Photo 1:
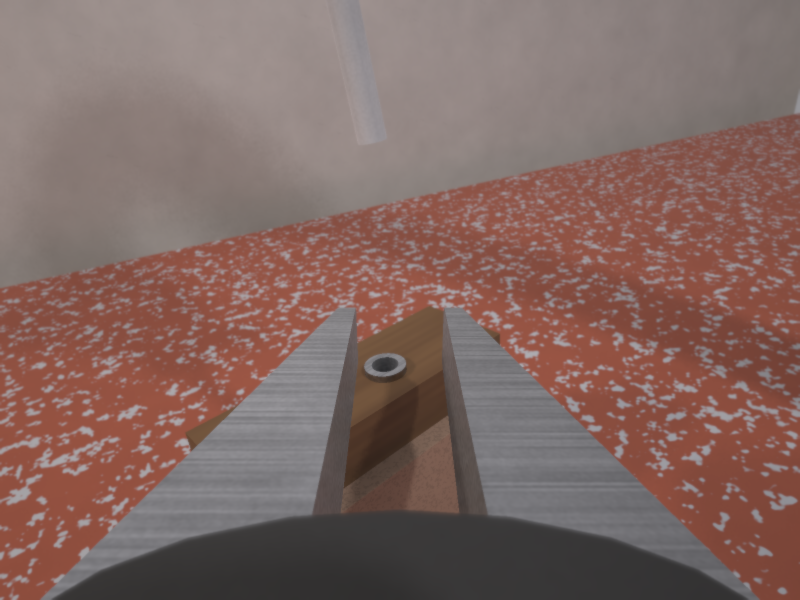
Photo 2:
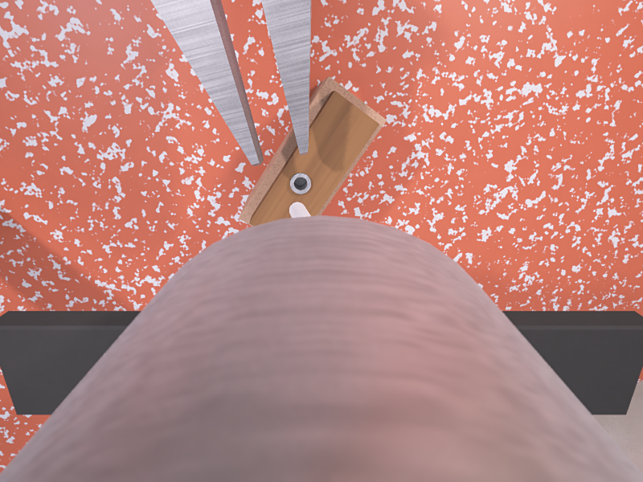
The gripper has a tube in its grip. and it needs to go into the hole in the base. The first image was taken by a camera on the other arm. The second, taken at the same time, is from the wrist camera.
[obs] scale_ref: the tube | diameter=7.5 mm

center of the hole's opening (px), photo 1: (385, 364)
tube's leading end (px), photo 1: (372, 141)
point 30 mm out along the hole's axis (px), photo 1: (375, 276)
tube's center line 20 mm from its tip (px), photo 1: (354, 56)
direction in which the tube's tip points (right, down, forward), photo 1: [0.20, 0.89, 0.41]
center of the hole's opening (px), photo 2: (300, 183)
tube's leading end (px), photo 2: (297, 210)
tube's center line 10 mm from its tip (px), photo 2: (300, 216)
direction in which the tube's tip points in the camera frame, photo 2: [-0.20, -0.33, 0.92]
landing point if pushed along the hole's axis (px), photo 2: (294, 182)
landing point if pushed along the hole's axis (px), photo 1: (395, 367)
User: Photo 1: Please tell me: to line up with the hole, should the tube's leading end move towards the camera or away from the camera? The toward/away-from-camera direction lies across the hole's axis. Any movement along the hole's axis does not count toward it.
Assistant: away
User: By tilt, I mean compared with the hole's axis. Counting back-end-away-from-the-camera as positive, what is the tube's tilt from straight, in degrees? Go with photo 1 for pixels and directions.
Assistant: 2 degrees
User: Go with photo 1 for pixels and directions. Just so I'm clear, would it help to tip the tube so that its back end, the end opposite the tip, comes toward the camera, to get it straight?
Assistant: Yes
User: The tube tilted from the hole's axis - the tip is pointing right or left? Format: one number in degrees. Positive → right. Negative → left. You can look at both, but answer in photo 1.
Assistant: 6
